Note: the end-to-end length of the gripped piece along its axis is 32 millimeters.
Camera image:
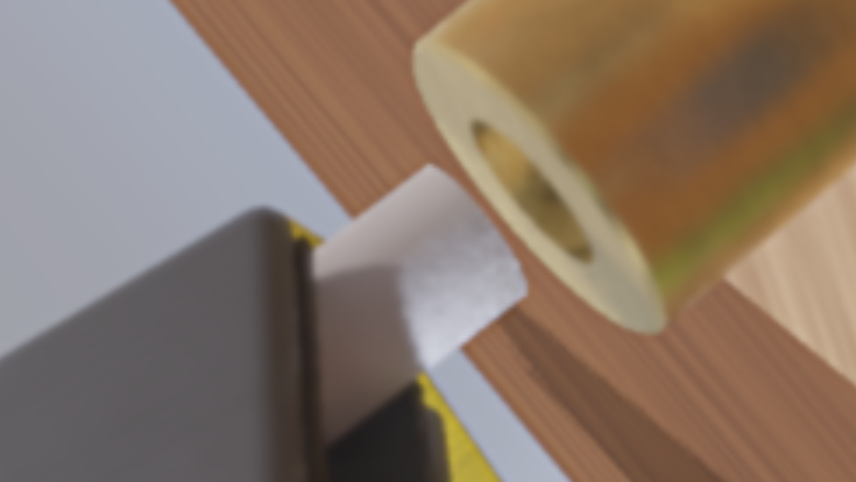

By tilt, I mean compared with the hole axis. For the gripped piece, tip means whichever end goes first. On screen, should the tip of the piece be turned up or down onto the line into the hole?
up
